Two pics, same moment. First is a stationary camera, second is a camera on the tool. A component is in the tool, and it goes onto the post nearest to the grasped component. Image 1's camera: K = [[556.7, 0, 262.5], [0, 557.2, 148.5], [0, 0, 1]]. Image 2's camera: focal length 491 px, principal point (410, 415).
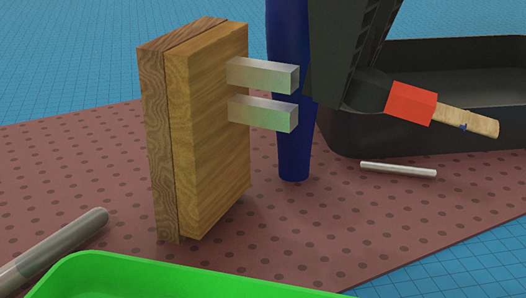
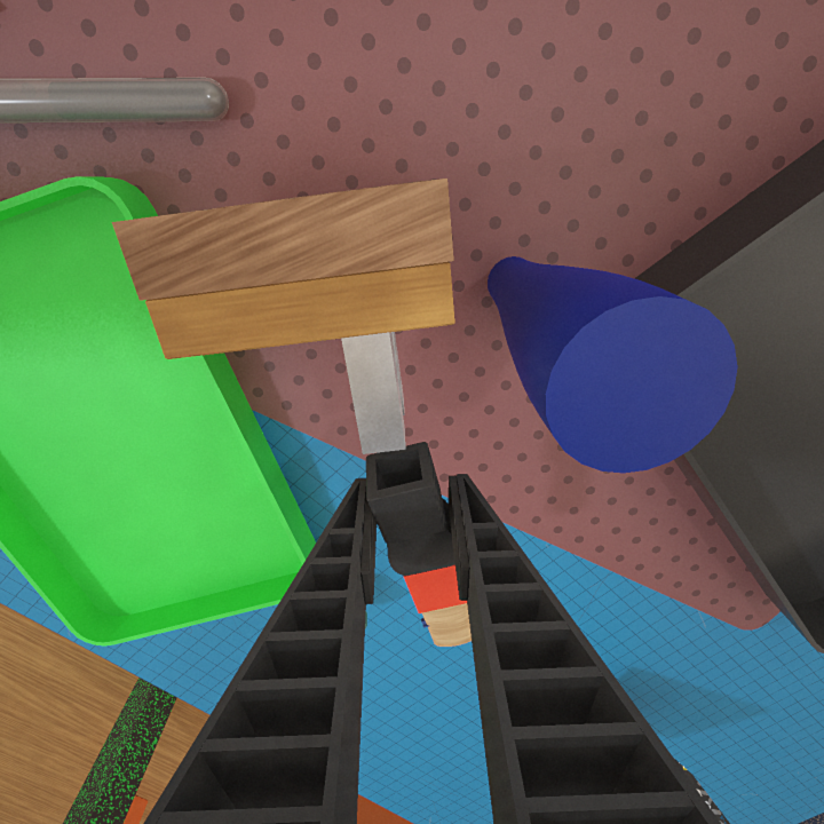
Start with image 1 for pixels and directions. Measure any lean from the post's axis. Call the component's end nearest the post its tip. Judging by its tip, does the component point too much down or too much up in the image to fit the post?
up
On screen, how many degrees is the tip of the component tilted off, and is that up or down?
8°, up
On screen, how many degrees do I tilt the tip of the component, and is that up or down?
8°, down
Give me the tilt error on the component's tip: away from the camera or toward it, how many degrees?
Toward the camera, 11°
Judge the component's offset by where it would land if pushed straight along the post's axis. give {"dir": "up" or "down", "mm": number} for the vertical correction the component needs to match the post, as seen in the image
{"dir": "down", "mm": 4.9}
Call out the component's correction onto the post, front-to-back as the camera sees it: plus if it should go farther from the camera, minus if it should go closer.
-1.0 mm
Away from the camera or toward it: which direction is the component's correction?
Toward the camera.
